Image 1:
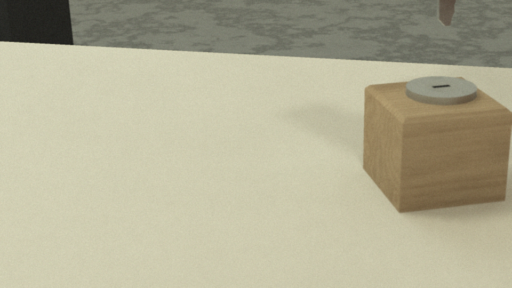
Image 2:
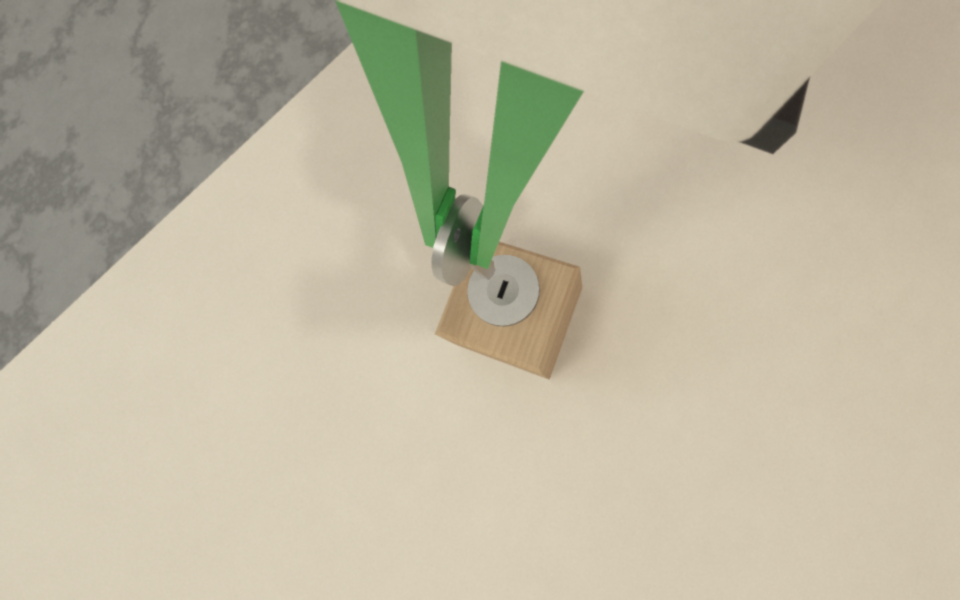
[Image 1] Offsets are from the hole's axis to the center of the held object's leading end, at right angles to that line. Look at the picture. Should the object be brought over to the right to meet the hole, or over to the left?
left

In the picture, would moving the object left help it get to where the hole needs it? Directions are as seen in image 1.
Yes

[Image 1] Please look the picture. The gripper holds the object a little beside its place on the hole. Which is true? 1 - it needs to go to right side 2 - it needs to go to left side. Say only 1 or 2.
2
